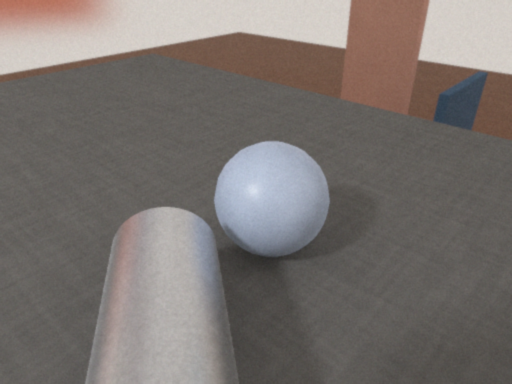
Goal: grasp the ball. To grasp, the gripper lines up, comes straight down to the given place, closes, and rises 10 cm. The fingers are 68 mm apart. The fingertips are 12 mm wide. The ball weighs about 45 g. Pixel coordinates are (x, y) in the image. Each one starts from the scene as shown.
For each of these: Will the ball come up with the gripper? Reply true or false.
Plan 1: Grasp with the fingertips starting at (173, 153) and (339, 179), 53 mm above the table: false
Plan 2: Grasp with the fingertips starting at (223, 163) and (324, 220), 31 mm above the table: true
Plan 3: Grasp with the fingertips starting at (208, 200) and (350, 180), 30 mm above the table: true
